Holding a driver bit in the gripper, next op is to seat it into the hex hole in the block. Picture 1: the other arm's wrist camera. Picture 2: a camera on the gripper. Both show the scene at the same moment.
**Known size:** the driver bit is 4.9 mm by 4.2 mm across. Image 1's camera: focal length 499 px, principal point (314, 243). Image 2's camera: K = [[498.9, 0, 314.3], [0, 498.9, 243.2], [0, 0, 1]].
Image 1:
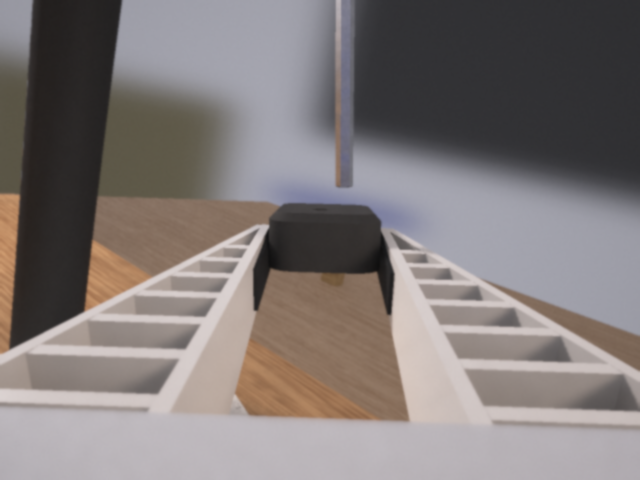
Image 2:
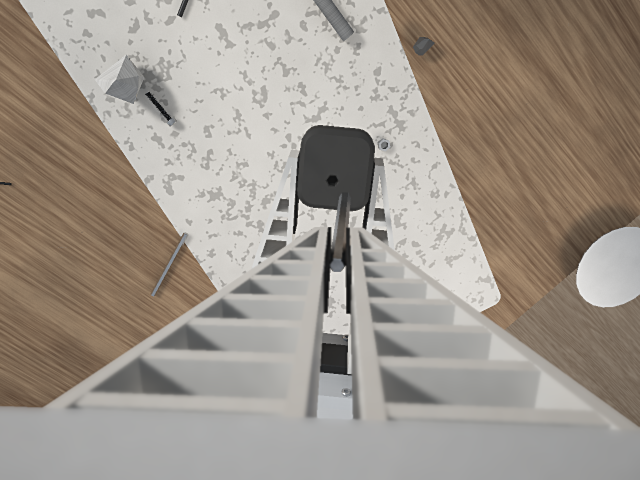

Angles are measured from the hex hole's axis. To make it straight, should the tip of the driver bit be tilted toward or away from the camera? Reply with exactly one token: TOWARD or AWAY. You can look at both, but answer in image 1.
TOWARD
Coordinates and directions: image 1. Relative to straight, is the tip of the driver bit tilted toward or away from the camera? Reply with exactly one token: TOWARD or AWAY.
AWAY
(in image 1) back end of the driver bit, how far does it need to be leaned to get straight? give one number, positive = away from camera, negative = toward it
+4°
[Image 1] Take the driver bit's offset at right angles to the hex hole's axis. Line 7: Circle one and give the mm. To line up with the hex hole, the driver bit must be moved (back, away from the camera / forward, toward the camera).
Back, away from the camera, 5 mm
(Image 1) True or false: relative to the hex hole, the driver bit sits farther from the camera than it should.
False
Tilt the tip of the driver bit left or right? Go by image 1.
Left
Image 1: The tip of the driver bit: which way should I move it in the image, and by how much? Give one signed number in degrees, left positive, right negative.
2°
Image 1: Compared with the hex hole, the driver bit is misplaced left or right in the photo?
Right
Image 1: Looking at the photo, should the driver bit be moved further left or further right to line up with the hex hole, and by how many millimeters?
Further left, 6 mm
